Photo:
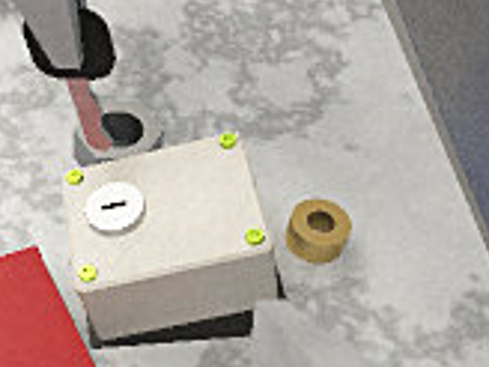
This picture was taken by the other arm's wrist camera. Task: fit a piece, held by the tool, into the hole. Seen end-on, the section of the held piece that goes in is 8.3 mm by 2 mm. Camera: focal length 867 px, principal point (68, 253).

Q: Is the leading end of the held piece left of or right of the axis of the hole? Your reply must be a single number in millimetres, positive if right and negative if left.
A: 2.2

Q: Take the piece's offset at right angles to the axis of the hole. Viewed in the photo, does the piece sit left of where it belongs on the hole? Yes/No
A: No

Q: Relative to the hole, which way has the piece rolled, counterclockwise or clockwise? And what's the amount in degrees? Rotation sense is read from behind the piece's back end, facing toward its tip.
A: Hard to tell from this view: probably between 36° clockwise and 1° counterclockwise. A closer look or another angle would help.
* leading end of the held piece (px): (102, 148)
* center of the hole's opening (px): (114, 205)
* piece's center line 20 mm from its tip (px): (88, 105)
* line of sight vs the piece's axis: 43°
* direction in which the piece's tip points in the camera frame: [0.24, 0.55, 0.80]
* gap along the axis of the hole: 27.9 mm
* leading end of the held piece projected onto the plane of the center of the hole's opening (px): (119, 201)
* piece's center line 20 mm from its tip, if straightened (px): (89, 104)
